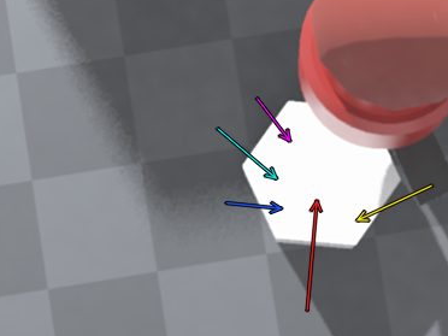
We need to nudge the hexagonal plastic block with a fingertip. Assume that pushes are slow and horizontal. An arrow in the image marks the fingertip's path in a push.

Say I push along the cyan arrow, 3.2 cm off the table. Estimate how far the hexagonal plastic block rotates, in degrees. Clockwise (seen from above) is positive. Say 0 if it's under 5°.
-18
